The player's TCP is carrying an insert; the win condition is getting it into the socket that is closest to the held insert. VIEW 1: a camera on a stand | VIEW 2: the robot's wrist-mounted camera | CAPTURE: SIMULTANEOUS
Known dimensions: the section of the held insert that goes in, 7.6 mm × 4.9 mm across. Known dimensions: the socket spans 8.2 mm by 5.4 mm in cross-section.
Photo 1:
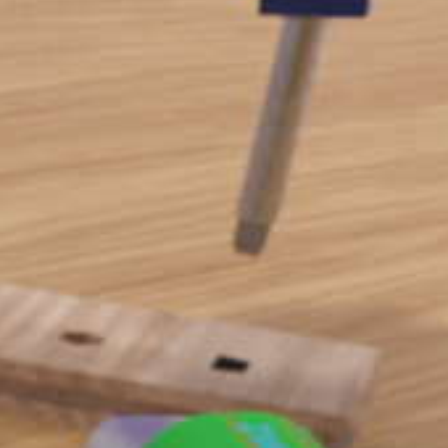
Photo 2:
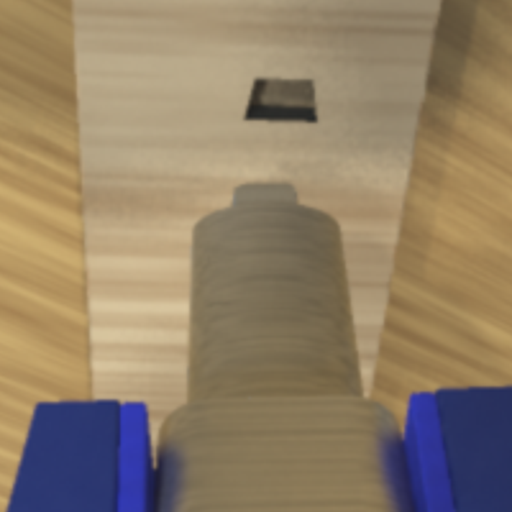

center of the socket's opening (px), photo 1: [230, 364]
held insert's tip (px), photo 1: [247, 251]
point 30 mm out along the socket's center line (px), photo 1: [256, 175]
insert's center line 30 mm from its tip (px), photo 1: [296, 60]
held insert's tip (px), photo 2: [264, 198]
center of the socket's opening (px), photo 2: [282, 100]
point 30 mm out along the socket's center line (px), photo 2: [293, 279]
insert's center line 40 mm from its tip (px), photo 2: [279, 470]
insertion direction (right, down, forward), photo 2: [-0.01, -0.73, 0.69]
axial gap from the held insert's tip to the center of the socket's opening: 17.6 mm
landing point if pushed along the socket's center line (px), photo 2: [260, 100]
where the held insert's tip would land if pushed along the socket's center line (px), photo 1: [232, 360]
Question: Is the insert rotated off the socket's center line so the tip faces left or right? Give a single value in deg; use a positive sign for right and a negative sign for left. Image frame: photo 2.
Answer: 0
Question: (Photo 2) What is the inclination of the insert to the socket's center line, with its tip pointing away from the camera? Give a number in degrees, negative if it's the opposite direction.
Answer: 7
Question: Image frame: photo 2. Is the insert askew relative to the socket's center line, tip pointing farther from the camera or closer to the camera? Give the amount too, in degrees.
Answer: farther, 7°
